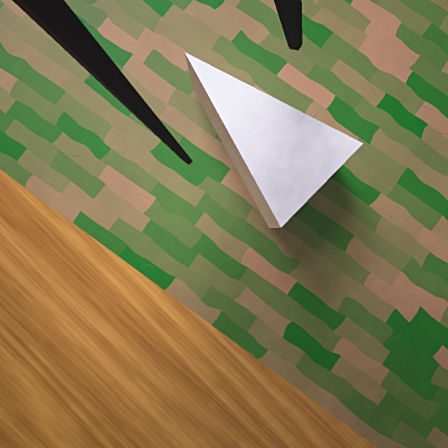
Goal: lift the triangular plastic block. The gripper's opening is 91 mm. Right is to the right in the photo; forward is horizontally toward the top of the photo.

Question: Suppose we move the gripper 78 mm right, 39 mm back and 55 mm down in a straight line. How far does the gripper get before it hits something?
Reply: About 61 mm
